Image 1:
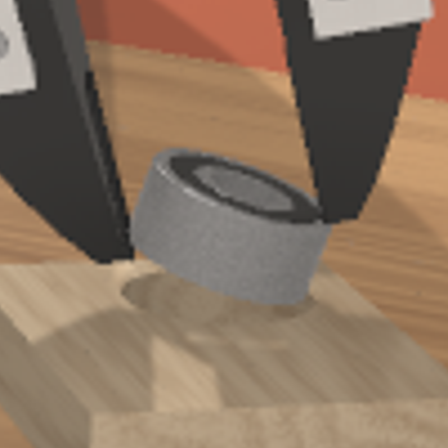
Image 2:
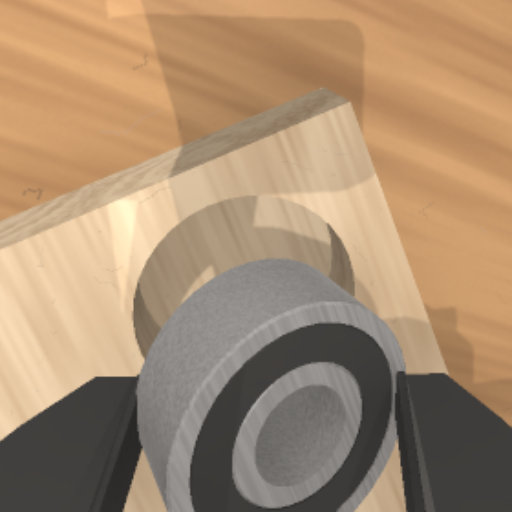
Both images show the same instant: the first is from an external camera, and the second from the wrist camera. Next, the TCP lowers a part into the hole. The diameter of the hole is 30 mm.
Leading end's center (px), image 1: (216, 262)
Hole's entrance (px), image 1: (218, 295)
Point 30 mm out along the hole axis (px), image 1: (229, 107)
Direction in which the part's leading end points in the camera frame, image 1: [-0.37, 0.89, 0.28]
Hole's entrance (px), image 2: (249, 303)
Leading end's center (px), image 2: (253, 371)
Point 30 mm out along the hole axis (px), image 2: (291, 472)
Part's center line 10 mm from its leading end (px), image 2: (290, 420)
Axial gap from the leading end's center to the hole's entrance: 6.9 mm
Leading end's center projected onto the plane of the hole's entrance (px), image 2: (247, 341)
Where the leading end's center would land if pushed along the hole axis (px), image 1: (214, 305)
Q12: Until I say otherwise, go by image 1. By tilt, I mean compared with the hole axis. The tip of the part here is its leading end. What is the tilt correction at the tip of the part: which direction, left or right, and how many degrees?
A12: Right, 17°
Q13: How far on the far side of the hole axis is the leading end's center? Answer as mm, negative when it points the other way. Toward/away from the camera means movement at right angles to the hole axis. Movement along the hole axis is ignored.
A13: -5.5
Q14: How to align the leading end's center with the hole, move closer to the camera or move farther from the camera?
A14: Farther
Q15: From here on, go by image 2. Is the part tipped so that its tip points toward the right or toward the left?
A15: Its tip points toward the left.
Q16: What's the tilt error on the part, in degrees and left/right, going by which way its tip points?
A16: 16° left
